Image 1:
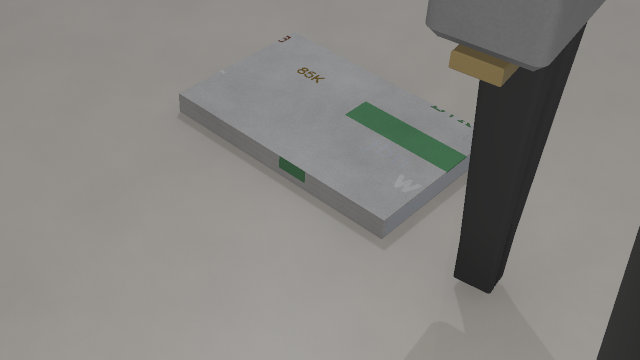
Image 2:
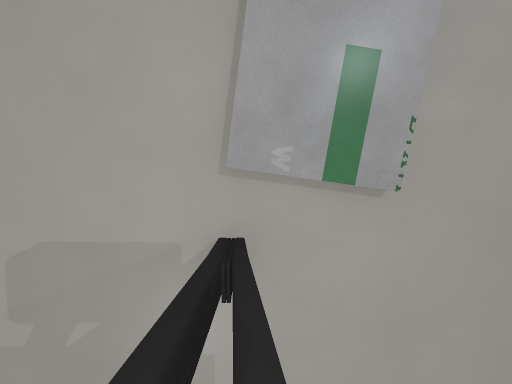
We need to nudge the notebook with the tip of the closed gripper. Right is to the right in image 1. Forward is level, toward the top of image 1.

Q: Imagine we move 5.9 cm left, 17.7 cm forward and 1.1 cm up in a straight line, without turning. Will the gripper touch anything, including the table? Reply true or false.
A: true
